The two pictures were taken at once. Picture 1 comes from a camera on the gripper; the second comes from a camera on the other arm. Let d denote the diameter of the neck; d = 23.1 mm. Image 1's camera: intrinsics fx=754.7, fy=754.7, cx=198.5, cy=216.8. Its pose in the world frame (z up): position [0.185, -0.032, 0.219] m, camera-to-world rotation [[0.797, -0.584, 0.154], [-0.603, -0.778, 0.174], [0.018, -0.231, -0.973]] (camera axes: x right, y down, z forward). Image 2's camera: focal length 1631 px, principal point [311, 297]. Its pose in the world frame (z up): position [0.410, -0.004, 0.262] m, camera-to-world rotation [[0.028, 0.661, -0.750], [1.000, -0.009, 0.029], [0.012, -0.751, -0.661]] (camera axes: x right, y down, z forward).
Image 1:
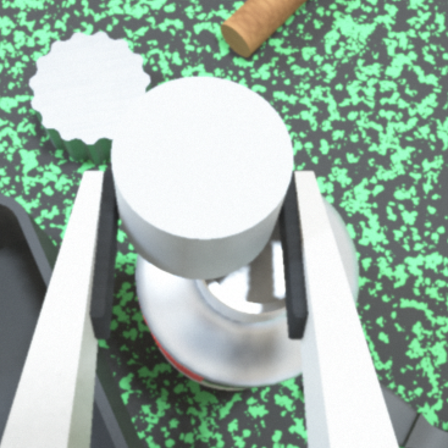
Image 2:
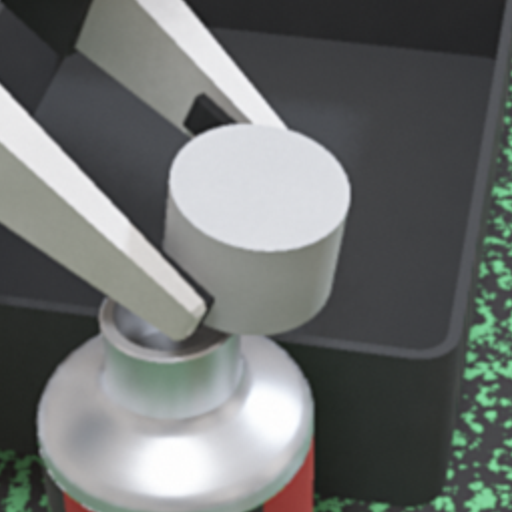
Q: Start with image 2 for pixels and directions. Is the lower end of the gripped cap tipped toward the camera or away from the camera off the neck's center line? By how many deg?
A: away, 6.8°

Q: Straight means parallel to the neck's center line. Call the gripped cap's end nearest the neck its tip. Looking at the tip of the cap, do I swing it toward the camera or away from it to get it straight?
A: Toward

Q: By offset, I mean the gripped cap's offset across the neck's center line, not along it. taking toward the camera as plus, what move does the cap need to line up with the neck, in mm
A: +3.7 mm
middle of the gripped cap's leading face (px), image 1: [198, 205]
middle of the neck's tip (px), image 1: [257, 252]
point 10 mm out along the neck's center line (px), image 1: [263, 241]
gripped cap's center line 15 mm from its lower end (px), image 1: [201, 168]
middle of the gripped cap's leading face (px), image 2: [247, 272]
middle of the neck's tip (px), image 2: [170, 311]
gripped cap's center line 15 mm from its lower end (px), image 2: [257, 207]
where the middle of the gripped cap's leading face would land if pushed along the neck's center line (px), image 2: [247, 294]
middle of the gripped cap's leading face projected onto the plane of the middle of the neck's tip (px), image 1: [197, 211]

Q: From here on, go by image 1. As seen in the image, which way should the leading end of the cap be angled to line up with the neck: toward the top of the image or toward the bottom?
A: top

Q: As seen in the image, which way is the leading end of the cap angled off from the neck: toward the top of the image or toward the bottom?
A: bottom

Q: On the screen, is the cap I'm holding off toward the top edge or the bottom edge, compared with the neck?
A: top

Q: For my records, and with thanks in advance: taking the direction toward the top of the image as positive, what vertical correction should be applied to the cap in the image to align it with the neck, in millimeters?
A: -7.5 mm
